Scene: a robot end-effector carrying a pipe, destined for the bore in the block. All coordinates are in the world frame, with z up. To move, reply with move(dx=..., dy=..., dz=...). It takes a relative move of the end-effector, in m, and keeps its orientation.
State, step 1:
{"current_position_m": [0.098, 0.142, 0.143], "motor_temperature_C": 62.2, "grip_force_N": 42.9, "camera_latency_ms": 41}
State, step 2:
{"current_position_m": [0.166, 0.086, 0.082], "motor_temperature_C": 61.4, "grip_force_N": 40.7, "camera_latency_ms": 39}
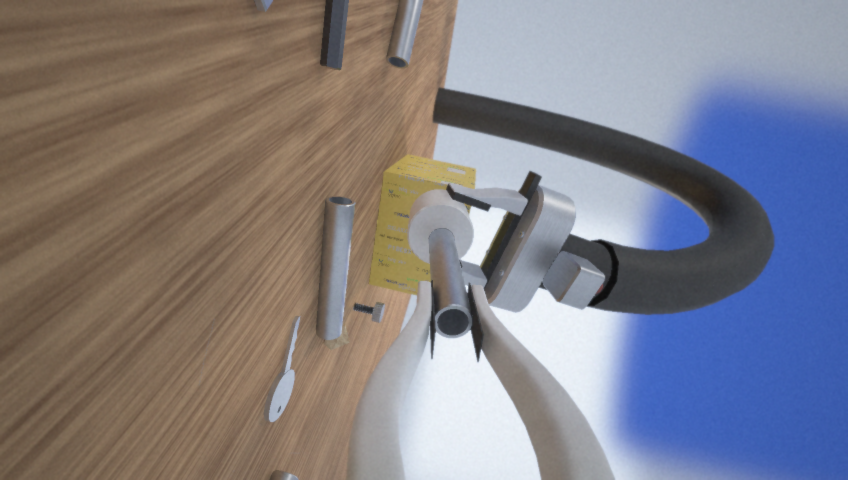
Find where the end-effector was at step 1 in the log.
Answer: [0.098, 0.142, 0.143]
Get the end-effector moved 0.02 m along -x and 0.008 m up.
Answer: move(dx=-0.020, dy=0.000, dz=0.008)
